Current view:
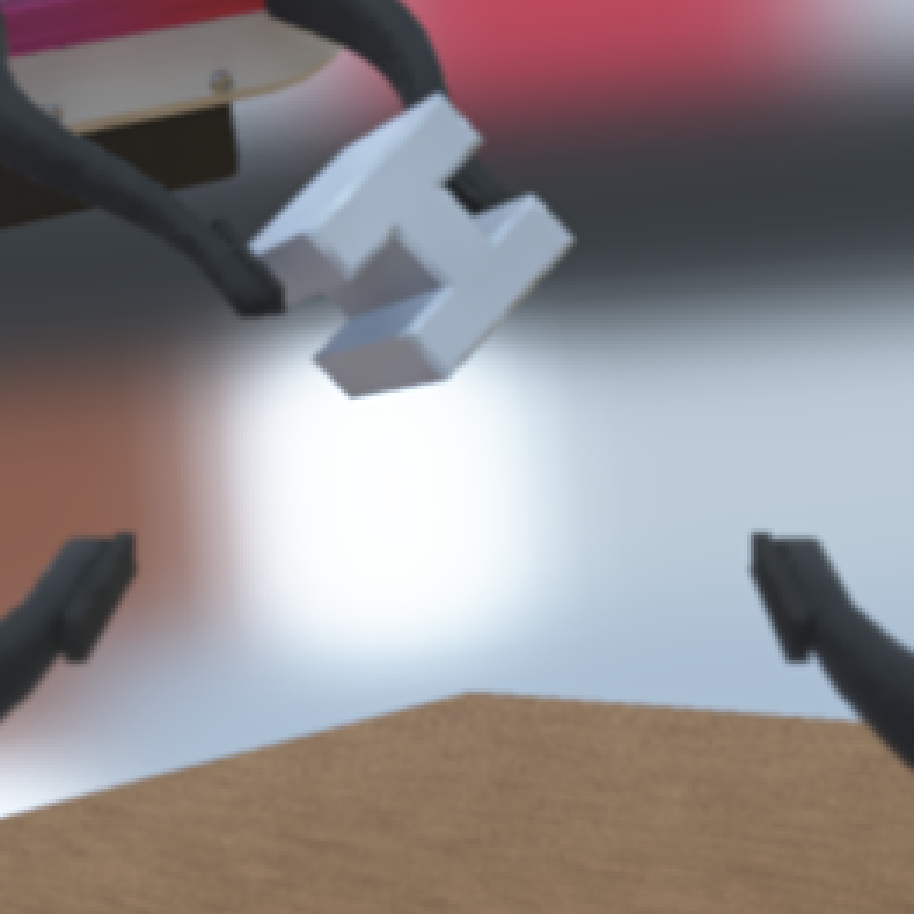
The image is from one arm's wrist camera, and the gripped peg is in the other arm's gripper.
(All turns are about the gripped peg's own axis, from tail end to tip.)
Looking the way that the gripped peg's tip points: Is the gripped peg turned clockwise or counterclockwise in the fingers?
Clockwise
